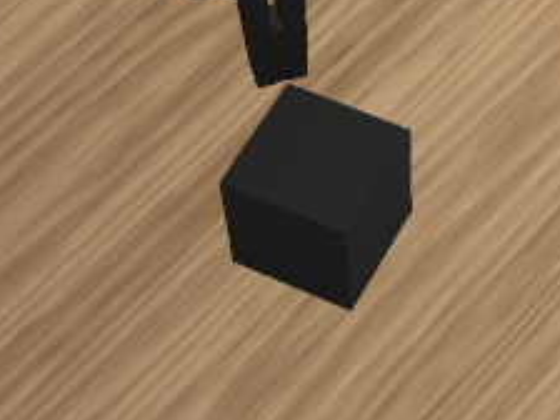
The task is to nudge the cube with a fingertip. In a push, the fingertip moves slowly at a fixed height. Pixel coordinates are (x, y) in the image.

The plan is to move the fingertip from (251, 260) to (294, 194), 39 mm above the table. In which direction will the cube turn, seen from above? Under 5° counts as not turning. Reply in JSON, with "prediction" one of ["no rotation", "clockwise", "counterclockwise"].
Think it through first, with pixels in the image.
In the image, it goes mostly up.
The center of mass is at (319, 197). Projected to the push's height, it's at (316, 166).
The push's line passes through the center of mass.
Pushing up, through the center of mass, slides it with almost no turn.
Answer: {"prediction": "no rotation"}
